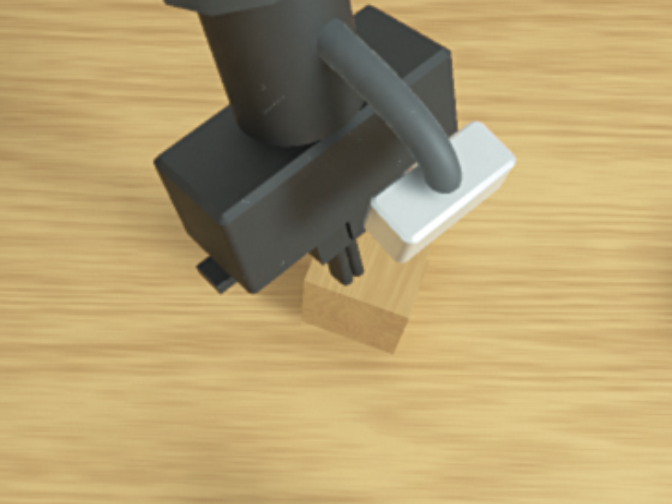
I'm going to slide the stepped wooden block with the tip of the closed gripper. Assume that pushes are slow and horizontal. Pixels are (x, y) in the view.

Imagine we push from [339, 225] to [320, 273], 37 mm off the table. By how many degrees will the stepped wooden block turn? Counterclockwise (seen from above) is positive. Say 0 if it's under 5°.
26
